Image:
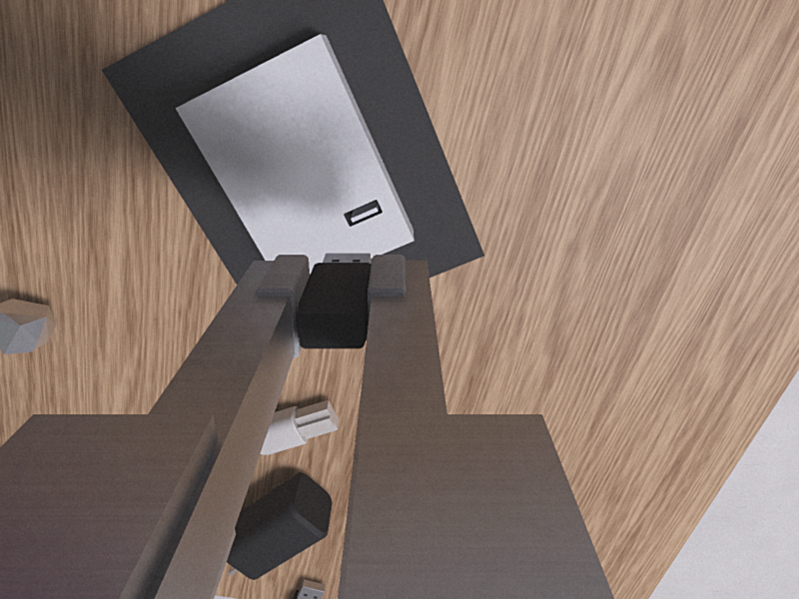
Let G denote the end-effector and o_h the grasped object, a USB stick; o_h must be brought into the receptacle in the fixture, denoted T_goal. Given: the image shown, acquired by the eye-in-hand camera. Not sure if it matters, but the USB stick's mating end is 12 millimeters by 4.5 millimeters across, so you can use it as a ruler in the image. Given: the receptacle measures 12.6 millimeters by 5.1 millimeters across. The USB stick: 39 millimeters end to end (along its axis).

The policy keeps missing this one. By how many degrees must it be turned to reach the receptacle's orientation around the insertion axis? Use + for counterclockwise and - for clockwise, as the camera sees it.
24°
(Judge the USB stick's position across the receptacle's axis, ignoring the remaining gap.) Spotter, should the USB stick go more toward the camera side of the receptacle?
Yes
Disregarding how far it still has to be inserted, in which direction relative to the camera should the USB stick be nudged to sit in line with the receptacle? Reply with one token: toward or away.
toward
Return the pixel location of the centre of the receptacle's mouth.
(363, 213)
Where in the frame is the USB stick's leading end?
(348, 260)
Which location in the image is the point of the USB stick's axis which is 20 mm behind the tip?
(340, 292)
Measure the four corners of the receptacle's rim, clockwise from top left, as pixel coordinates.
(343, 213), (376, 199), (383, 212), (349, 227)
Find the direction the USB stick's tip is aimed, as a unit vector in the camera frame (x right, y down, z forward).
[0.00, -0.43, 0.90]
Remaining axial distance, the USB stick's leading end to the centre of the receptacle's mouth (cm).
4.21 cm
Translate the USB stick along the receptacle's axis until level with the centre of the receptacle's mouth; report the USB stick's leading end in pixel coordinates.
(359, 215)
